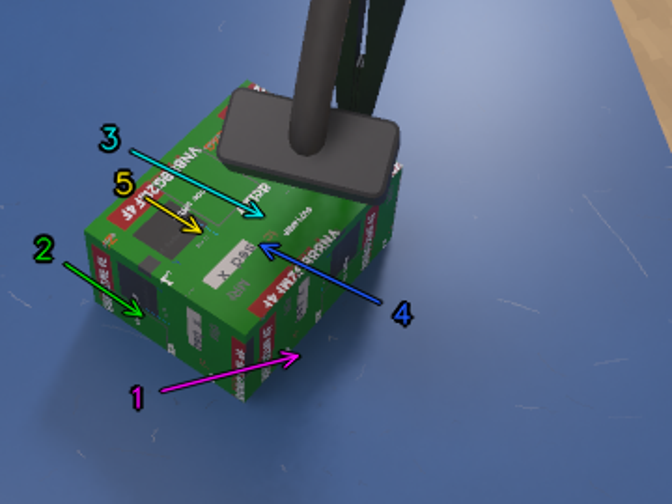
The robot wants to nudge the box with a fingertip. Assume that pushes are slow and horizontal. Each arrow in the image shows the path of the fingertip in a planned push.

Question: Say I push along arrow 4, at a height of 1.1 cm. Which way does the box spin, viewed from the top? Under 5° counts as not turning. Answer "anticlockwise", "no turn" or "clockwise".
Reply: anticlockwise
